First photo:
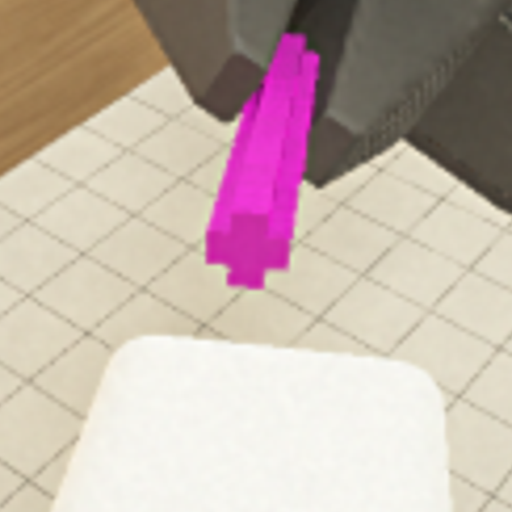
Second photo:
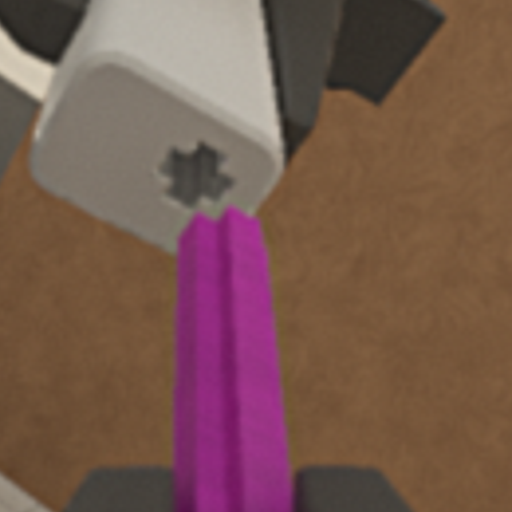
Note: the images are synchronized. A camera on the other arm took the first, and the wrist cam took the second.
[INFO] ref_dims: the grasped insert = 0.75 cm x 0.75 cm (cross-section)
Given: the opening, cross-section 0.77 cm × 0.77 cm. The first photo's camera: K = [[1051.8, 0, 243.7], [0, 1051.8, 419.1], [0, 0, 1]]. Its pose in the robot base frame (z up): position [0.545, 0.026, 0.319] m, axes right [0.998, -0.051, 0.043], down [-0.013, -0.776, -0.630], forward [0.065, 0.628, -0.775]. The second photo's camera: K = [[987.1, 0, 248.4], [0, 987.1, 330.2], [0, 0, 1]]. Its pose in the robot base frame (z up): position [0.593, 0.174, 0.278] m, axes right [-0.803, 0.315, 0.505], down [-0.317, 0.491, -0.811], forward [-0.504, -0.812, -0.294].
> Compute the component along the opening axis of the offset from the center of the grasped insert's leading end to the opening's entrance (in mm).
19.4

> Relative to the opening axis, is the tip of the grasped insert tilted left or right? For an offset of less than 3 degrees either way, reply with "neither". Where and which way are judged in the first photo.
neither

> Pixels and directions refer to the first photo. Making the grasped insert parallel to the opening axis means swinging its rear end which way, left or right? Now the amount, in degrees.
0 degrees

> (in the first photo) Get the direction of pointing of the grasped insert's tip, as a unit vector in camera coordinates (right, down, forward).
[-0.11, 0.59, -0.80]

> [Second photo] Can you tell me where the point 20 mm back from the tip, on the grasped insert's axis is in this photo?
(228, 386)

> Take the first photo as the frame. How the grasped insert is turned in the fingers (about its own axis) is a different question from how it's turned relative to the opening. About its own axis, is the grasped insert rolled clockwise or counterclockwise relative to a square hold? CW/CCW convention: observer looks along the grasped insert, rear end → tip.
clockwise

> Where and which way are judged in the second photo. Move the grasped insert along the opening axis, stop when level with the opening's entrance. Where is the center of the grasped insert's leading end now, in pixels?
(218, 143)

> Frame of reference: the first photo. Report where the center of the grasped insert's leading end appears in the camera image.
(247, 251)

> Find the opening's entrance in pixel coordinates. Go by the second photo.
(195, 177)

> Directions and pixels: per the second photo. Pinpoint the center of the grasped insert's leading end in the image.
(222, 242)

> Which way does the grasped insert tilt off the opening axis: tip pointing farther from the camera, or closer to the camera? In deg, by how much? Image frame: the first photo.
0 degrees

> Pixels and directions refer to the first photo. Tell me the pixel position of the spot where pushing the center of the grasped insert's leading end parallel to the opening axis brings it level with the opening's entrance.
(219, 372)

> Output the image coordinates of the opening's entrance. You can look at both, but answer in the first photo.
(216, 424)

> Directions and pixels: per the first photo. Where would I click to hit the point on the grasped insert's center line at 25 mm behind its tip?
(271, 144)

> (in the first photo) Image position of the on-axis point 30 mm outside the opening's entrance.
(255, 245)

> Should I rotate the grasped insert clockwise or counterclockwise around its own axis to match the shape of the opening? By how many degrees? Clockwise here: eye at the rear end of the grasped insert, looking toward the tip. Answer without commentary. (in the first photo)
0 degrees

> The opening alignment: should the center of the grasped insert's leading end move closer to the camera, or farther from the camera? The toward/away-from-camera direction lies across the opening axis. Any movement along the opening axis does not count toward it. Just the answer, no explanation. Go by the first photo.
farther

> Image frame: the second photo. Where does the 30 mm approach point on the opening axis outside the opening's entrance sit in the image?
(195, 349)

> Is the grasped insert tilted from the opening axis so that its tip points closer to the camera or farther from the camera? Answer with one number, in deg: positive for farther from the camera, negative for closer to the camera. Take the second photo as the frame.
0
